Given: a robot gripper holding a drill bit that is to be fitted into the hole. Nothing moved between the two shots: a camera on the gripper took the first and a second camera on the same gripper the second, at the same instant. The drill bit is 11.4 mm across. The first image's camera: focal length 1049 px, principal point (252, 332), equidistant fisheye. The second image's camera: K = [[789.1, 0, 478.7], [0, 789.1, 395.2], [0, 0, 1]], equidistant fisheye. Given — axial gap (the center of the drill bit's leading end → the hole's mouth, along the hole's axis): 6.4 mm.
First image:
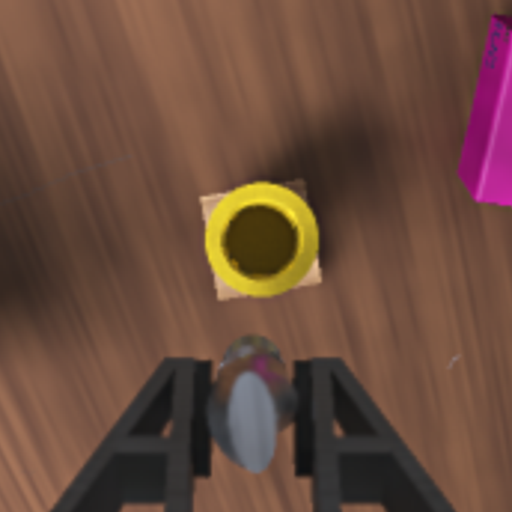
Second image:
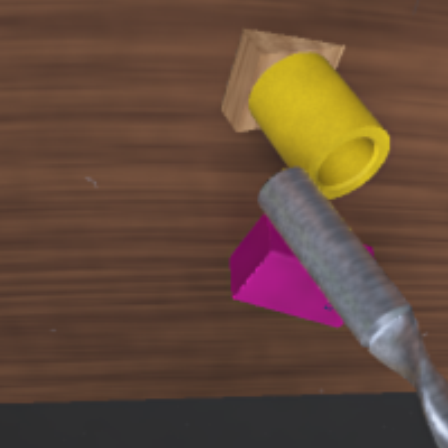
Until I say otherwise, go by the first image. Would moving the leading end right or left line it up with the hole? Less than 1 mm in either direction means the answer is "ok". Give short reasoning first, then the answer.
Leading end at (252, 364), hole at (262, 239)
Gap along the axis ≈ 6.4 mm
Pushed straight in, it lands at (252, 360)
Its miss has a component of 9.1 px left
Scale that way ≈ 5.08 px/mm
Offset = 9.1 / 5.08 = 1.8 mm
So: Right
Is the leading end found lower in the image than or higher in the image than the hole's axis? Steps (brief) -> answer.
Leading end at (252, 364), hole at (262, 239)
Gap along the axis ≈ 6.4 mm
Pushed straight in, it lands at (252, 360)
Its miss has a component of 120.6 px down in the image
Scale that way ≈ 5.07 px/mm
Offset = 120.6 / 5.07 = 23.8 mm
So: Lower
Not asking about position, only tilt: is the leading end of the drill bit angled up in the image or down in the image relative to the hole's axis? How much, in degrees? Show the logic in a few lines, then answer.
Leading end at (252, 364)
50 mm back along its center line: (252, 390)
If it were straight, that would be at (252, 404)
The difference has a component of 14.3 px up in the image
At about 6.85 px/mm, that's 14.3 / 6.85 = 2.1 mm
Its back end leans asin(2.1 / 50) = 2° that way, so its leading end points down in the image
So: Down, 2°
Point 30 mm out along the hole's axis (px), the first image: (263, 239)
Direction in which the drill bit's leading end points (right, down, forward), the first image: [0.00, -0.05, 1.00]
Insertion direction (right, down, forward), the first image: [0.00, -0.09, 1.00]
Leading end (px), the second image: (280, 184)
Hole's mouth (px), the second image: (348, 164)
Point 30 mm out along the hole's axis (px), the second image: (422, 261)
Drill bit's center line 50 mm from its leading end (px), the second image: (427, 380)
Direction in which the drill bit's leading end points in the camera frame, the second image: [-0.60, -0.78, 0.19]
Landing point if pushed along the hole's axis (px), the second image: (265, 163)
